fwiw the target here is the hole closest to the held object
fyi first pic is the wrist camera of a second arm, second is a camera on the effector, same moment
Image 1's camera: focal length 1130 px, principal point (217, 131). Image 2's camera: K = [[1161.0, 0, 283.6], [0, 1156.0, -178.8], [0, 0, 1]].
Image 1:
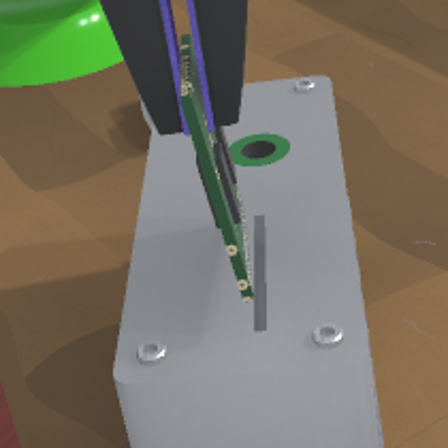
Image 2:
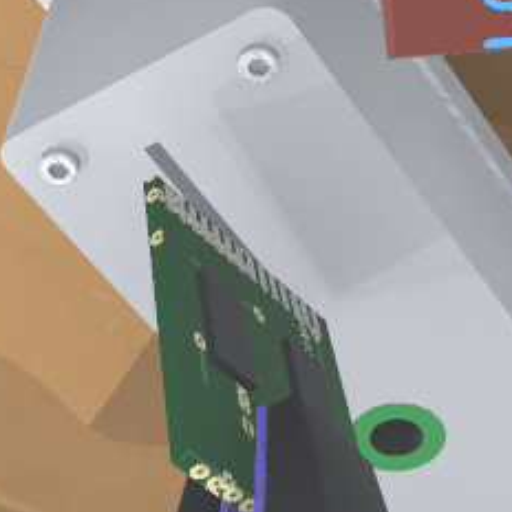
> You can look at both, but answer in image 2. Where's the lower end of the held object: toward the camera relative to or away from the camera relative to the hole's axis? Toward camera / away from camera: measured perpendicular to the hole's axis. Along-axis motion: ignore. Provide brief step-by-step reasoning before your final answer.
Image 2: leading end at (238, 253), hole at (229, 238)
Image 1: leading end at (244, 252), hole at (259, 268)
Let g be the gap along the axis, d the offset away from image 2's camera, and s the offset to the right in image 2
s ≈ 1.1 mm
In image 2 it looks 1.5 mm out along the axis: 0.69 g + 0.72 d = 1.5
In image 1 it looks -2.0 mm across the axis (right is positive): 0.64 d - 0.77 s = -2.0
Solving: g = 4.1 mm, d = -1.8 mm
So: Toward
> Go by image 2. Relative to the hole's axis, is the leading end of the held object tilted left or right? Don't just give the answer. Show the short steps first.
Leading end at (238, 253)
10 mm back along its center line: (253, 328)
If it were straight, that would be at (235, 327)
The difference has a component of 17.8 px right
At about 9.94 px/mm, that's 17.8 / 9.94 = 1.8 mm
Its back end leans asin(1.8 / 10) = 10° that way, so its leading end points left
So: Left
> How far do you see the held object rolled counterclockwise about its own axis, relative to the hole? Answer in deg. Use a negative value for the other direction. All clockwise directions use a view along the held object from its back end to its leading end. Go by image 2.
+5
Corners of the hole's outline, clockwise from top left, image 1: (253, 215), (264, 214), (267, 330), (253, 332)
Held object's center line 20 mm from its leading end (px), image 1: (208, 137)
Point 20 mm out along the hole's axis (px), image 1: (242, 160)
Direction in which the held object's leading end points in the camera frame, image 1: [0.28, 0.89, 0.35]
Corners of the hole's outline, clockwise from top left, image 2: (143, 148), (158, 141), (308, 321), (294, 327)
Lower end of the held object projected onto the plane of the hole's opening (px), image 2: (240, 226)
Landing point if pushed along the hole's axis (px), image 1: (247, 273)
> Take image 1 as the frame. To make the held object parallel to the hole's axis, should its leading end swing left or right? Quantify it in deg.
7° left
